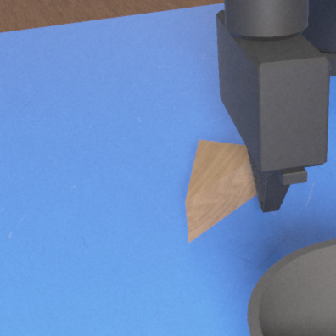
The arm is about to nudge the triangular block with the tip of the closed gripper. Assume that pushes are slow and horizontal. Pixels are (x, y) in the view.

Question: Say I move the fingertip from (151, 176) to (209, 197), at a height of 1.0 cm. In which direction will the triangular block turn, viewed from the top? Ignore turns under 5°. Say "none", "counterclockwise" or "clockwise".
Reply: counterclockwise

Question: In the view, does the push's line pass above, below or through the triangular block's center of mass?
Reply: Below it

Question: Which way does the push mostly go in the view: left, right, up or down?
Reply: right
